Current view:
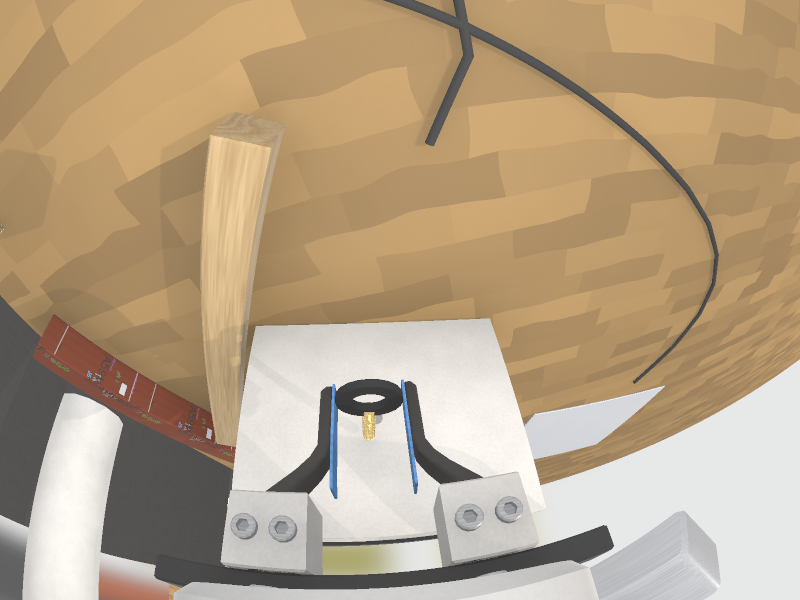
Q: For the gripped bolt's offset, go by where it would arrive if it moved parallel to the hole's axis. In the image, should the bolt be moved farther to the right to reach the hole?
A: Yes
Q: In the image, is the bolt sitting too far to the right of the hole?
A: No
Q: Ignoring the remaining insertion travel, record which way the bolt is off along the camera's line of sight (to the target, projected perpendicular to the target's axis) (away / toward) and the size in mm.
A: Toward, 7.6 mm
